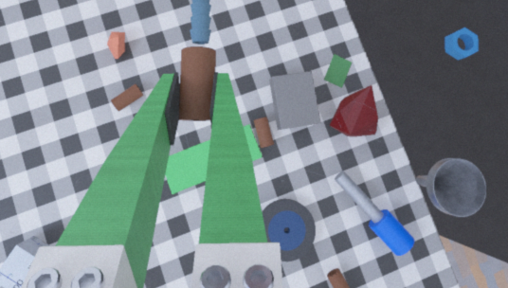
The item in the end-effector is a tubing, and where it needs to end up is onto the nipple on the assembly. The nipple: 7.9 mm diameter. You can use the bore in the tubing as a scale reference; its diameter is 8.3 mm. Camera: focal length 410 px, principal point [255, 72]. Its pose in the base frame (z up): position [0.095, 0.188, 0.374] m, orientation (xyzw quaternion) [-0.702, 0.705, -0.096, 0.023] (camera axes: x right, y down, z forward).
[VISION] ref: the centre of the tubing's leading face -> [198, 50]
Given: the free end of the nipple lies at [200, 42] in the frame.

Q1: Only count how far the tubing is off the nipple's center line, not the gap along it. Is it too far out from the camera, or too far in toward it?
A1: Too far in toward the camera, 4.3 mm.

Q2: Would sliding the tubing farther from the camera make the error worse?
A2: No

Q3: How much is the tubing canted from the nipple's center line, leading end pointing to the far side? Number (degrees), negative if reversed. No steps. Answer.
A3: 1

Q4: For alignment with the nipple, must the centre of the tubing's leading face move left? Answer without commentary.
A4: No

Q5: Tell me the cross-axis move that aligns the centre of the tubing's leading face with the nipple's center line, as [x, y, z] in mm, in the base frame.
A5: [0.1, -0.5, -4.3]

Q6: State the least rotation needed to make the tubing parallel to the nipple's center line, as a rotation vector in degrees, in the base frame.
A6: [0, -1, 1]
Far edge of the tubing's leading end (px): [198, 53]
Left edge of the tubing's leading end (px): [181, 49]
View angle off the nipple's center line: 78 degrees
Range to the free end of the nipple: 15.5 cm
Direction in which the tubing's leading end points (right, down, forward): [0.00, -0.99, 0.17]
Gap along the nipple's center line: 3.7 mm
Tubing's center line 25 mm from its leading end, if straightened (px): [198, 119]
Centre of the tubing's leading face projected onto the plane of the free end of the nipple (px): [198, 40]
